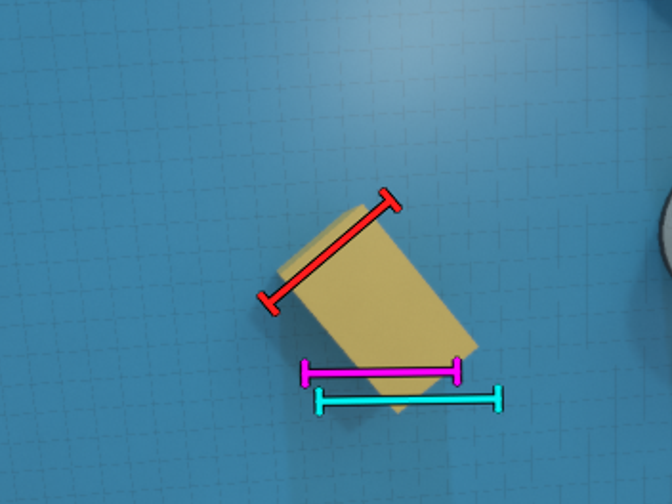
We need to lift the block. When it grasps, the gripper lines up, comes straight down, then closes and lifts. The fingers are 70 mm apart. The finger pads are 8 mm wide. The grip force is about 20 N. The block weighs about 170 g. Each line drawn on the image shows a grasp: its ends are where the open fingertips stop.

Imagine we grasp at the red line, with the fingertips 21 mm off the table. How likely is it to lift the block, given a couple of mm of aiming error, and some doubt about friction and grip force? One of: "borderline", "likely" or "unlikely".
likely
